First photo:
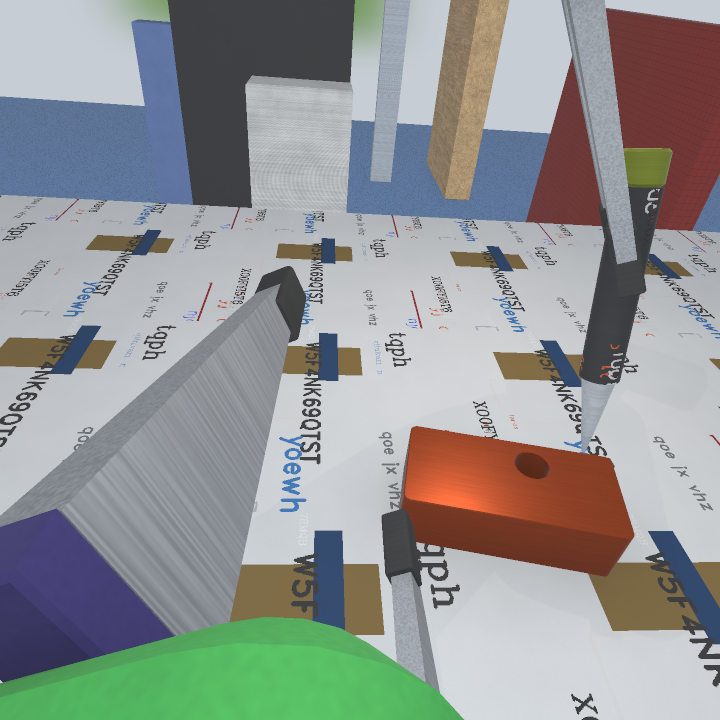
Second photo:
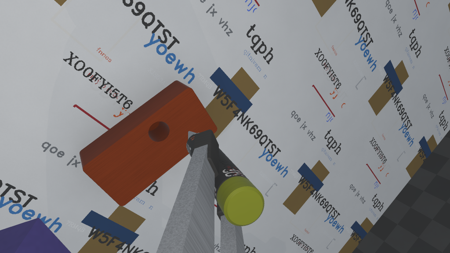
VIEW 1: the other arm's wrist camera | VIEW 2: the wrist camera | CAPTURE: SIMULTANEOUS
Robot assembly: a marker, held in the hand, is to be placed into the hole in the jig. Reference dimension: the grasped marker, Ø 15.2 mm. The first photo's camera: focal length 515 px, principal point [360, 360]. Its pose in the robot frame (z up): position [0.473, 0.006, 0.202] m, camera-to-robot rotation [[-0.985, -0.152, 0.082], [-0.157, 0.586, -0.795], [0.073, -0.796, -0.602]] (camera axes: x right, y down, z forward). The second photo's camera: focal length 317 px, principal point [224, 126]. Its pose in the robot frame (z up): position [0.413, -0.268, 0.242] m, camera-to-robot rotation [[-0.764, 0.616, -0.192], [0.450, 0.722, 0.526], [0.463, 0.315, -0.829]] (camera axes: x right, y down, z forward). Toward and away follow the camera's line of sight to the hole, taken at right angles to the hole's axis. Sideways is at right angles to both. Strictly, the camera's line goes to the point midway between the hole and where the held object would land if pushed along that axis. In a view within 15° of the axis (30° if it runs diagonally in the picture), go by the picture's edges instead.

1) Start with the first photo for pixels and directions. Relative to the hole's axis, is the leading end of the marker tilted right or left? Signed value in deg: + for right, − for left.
10
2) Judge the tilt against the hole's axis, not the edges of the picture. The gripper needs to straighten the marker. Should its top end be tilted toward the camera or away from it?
toward
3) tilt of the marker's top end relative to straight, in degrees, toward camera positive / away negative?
-10°
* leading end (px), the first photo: [583, 451]
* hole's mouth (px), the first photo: [532, 465]
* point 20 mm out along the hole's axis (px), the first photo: [544, 434]
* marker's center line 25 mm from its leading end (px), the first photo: [594, 399]
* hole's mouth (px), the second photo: [159, 131]
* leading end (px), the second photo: [189, 132]
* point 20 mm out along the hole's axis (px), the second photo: [167, 141]
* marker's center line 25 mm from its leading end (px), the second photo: [195, 140]
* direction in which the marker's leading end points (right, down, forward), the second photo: [-0.27, -0.21, 0.94]
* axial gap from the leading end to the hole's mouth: 19 mm
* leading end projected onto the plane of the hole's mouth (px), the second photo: [180, 123]
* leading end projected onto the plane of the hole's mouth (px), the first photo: [569, 480]
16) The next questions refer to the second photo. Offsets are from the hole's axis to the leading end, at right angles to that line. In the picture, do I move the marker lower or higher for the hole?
Move it lower in the picture.
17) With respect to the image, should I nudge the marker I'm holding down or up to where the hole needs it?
down
